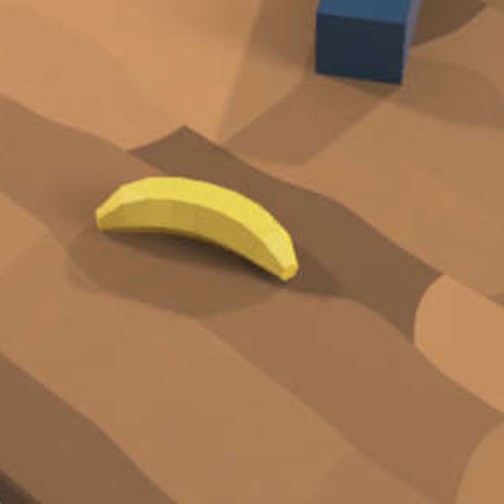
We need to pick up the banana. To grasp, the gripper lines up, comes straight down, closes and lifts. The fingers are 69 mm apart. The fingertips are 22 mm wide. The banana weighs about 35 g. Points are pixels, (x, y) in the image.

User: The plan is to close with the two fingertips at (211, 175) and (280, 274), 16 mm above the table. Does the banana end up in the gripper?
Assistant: No.
